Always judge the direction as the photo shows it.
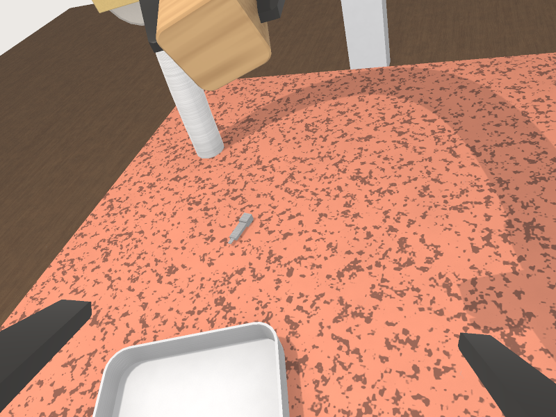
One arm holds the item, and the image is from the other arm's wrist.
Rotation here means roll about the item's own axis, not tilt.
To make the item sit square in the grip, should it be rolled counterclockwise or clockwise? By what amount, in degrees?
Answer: Clockwise, 16°

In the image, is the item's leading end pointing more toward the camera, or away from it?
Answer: Toward
